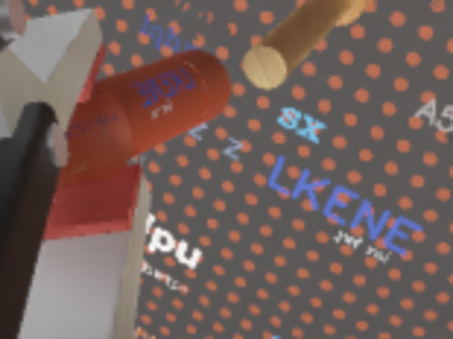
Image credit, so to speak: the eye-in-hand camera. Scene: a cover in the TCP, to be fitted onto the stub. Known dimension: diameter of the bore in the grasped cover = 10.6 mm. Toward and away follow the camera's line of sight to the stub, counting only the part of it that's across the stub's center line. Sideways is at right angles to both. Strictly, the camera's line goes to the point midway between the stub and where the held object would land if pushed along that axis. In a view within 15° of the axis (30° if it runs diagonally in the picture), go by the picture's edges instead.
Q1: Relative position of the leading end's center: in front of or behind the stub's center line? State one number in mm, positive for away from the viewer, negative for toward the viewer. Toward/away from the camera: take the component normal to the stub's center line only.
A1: 7.8
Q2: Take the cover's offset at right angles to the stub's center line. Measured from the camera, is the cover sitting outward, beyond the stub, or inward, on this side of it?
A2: Outward
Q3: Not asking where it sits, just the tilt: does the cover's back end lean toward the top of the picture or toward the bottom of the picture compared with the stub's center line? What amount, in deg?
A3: 8.0° up
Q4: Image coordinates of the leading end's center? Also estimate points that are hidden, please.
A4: [198, 84]
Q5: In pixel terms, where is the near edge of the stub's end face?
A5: [279, 54]
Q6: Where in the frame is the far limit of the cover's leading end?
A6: [174, 105]
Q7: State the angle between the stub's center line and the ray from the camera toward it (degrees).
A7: 30.6
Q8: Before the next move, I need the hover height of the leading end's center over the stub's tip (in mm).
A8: 11.4
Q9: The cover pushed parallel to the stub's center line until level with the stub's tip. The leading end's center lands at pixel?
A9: [221, 65]
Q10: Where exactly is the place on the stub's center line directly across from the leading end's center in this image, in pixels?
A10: [243, 87]
